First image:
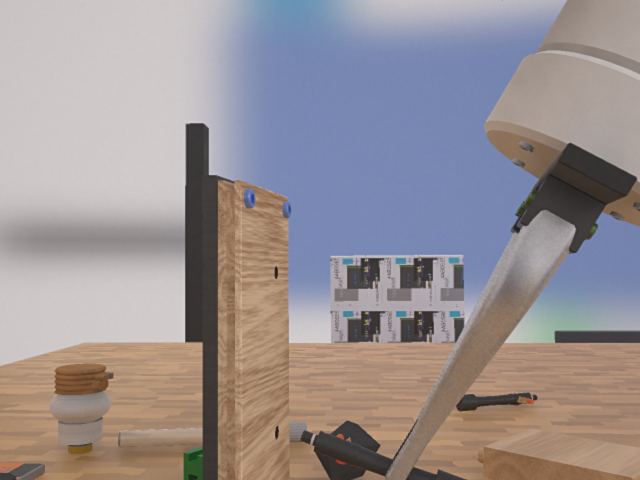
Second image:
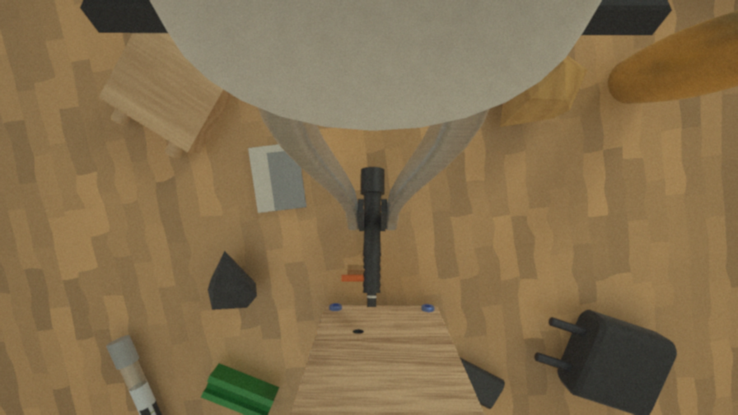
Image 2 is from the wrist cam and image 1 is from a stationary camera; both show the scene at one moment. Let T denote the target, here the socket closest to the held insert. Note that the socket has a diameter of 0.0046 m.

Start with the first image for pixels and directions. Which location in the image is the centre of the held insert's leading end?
(302, 435)

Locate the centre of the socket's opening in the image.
(276, 432)

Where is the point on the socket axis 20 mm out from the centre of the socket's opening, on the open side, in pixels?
(329, 435)

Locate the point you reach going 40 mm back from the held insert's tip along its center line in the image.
(410, 475)

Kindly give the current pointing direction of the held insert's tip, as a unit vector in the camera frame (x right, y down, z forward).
[-0.93, -0.28, 0.22]

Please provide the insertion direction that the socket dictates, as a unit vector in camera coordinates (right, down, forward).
[-0.98, 0.02, 0.22]

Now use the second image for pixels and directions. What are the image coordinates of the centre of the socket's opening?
(358, 331)

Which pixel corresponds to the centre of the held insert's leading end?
(371, 306)

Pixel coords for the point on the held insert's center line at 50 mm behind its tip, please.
(372, 190)

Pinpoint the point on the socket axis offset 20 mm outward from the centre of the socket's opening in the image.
(358, 285)

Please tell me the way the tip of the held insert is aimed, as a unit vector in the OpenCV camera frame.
[-0.01, 0.98, -0.18]

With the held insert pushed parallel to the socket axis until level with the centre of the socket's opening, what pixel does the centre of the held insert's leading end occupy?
(371, 332)

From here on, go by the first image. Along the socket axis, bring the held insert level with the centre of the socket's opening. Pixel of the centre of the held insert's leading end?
(272, 433)

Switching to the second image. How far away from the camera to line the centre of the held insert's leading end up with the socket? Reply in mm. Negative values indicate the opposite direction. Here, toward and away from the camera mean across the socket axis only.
0.9

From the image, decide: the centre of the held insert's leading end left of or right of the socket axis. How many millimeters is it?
Right, 5.5 mm

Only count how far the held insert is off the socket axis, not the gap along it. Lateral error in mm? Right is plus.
5.5 mm

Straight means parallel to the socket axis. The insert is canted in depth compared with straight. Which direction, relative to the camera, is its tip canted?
Toward the camera

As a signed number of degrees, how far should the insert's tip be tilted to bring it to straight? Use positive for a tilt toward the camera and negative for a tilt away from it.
-17°
